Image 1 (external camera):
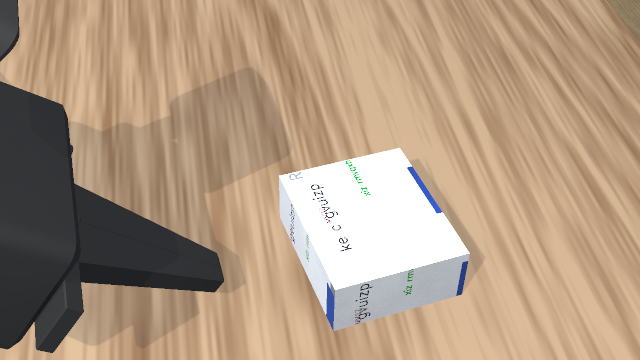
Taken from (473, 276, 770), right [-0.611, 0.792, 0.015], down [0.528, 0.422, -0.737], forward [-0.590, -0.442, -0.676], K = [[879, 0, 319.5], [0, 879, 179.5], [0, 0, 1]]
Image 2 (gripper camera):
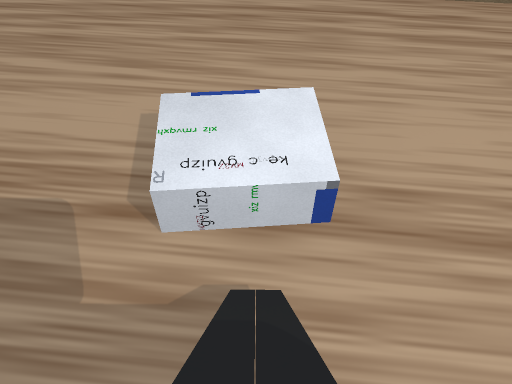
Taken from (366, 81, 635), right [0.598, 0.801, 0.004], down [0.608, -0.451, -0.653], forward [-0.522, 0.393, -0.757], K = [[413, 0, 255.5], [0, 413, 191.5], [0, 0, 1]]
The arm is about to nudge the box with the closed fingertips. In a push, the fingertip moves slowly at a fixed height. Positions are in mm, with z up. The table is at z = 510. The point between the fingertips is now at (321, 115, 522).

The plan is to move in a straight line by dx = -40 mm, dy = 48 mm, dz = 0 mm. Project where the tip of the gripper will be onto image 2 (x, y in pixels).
(292, 155)

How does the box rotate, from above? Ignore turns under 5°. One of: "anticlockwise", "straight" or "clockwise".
anticlockwise
